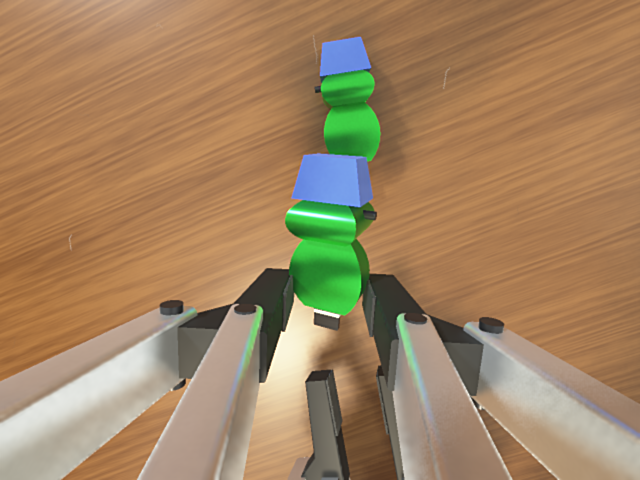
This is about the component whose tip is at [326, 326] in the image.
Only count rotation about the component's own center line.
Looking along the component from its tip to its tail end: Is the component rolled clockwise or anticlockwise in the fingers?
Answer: anticlockwise
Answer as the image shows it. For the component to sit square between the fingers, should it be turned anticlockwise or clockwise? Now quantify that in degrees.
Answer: 20° anticlockwise
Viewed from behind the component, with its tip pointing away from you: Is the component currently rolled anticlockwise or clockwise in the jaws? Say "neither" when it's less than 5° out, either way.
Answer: clockwise
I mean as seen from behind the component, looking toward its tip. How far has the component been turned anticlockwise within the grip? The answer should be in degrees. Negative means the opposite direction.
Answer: -20
